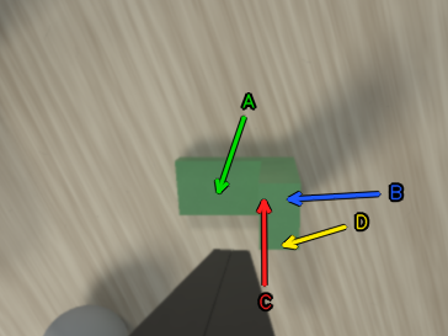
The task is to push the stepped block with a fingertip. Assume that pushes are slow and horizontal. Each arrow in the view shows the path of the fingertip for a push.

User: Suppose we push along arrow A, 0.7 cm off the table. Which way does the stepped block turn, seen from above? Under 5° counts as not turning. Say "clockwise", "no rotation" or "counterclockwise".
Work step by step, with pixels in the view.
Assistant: The push goes from [243, 117] to [218, 191].
In the view, it goes mostly down.
The center of mass is at [257, 193]. Projected to the push's height, it's at [258, 186].
The push's line passes left of the center of mass.
Pushing down, left of the center of mass, turns it counterclockwise.
Answer: counterclockwise
